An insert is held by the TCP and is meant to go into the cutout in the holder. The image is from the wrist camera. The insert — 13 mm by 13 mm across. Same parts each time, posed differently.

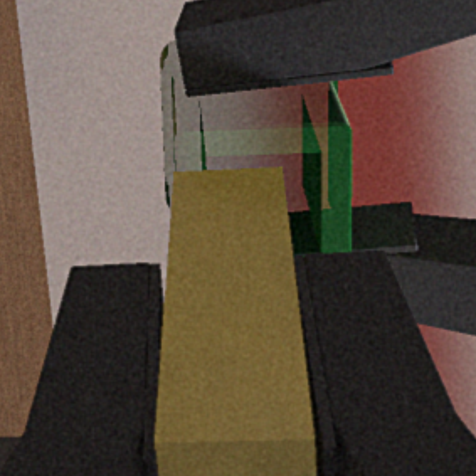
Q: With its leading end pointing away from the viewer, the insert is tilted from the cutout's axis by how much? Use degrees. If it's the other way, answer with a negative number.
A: -1
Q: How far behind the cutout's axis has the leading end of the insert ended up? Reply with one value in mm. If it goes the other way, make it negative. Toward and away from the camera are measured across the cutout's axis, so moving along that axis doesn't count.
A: -1.9
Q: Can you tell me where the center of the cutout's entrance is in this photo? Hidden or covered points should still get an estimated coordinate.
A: (264,206)
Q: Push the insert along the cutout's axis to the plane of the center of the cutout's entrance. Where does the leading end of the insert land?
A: (228,198)

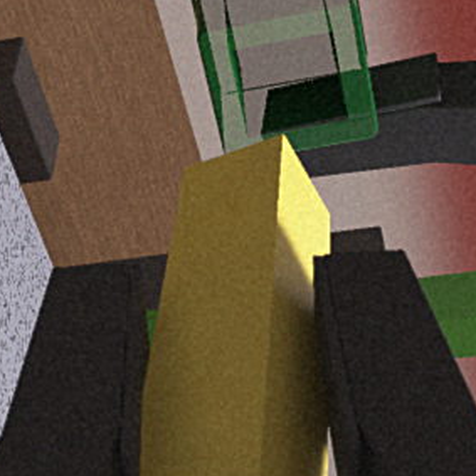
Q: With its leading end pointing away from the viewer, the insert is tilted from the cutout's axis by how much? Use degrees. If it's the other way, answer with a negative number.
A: -2
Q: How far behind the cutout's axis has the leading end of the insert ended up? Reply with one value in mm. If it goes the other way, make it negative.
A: +0.1
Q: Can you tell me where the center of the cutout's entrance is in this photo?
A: (289,85)
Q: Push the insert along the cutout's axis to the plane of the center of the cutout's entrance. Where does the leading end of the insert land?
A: (247,91)

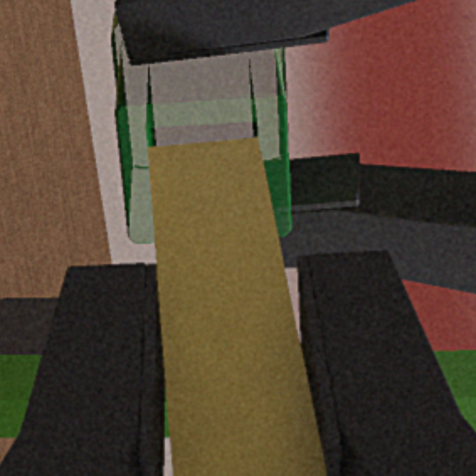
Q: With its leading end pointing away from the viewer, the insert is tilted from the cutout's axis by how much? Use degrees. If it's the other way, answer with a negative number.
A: -9
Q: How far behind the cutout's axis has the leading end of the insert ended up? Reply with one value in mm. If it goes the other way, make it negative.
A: -5.2
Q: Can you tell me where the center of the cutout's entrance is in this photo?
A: (204,172)
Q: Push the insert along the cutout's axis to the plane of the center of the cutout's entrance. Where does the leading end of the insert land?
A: (203,138)

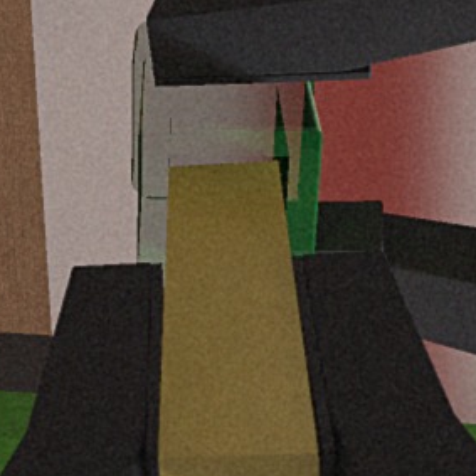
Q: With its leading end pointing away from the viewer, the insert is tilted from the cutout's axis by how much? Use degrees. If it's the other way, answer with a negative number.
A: 0
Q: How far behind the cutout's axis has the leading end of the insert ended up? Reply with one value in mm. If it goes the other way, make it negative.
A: +0.1
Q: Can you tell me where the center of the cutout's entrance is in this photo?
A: (227,206)
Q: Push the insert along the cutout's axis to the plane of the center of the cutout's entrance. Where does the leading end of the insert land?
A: (226,207)

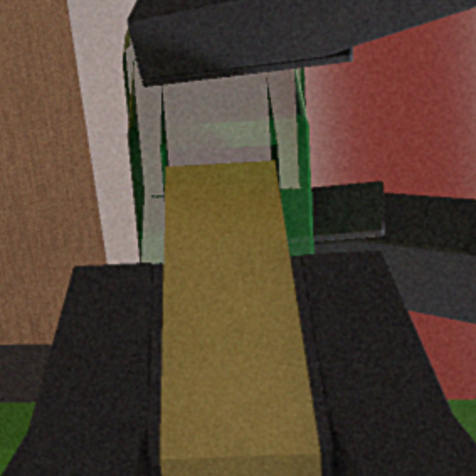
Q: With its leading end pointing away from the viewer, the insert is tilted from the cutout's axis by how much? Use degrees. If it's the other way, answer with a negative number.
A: 0
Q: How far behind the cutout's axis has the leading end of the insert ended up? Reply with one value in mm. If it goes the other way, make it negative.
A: 0.0
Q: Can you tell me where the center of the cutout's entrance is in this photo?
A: (222,199)
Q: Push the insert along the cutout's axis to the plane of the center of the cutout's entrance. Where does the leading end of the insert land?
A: (222,199)
